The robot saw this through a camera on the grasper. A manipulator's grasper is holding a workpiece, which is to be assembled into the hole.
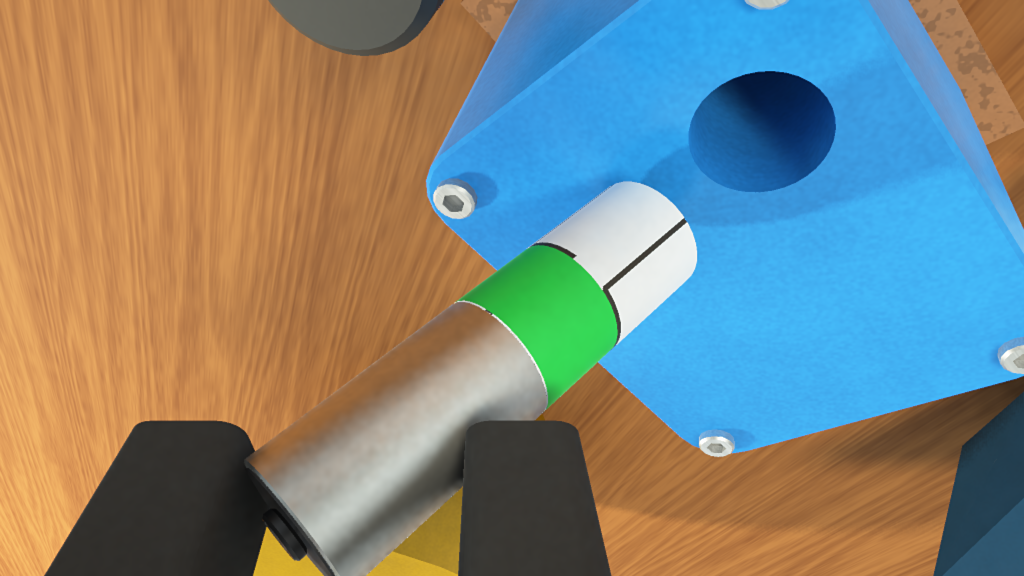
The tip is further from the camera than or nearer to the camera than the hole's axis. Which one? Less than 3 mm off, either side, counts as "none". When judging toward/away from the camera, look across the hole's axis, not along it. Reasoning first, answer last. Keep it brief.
Tip at [647, 233], hole at [759, 135]
Gap along the axis ≈ 5.7 mm
Pushed straight in, it lands at [651, 204]
Its miss has a component of 69.7 px further from the camera
Scale that way ≈ 7.11 px/mm
Offset = 69.7 / 7.11 = 9.8 mm
=> Further
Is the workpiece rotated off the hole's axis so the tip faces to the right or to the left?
Right
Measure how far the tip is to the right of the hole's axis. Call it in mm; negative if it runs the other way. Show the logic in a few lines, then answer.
Tip at [647, 233], hole at [759, 135]
Gap along the axis ≈ 5.7 mm
Pushed straight in, it lands at [651, 204]
Its miss has a component of 104.3 px to the left
Scale that way ≈ 8.8 px/mm
Offset = 104.3 / 8.8 = 11.9 mm
=> -11.9
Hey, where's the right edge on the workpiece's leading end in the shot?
[698, 255]
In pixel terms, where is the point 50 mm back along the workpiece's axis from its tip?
[291, 529]
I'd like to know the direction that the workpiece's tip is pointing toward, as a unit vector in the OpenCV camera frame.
[0.70, -0.54, 0.47]
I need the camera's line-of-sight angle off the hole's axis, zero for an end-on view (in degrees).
32°
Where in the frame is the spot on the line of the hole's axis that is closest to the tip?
[761, 165]
